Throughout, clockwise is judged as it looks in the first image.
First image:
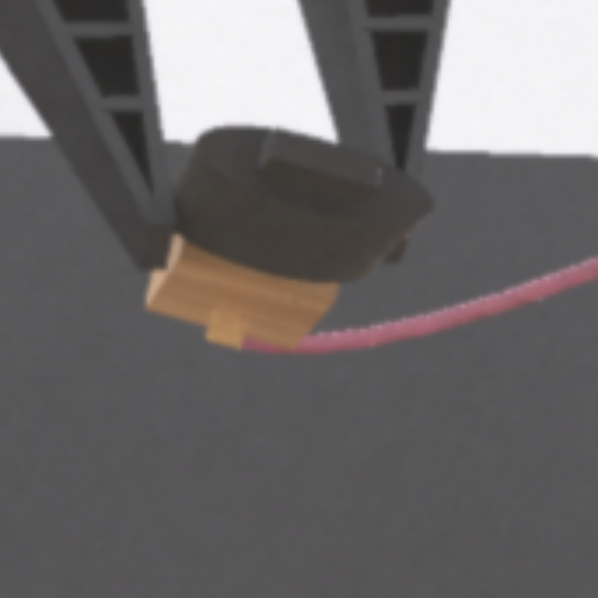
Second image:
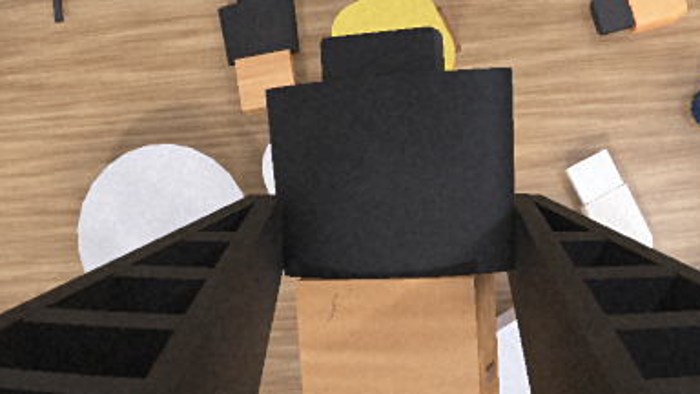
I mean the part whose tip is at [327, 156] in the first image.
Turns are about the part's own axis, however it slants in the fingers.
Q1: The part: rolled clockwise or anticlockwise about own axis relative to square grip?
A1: clockwise
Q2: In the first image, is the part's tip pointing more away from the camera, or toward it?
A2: toward
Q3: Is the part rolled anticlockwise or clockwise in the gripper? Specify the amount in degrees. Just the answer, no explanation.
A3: 17 degrees clockwise
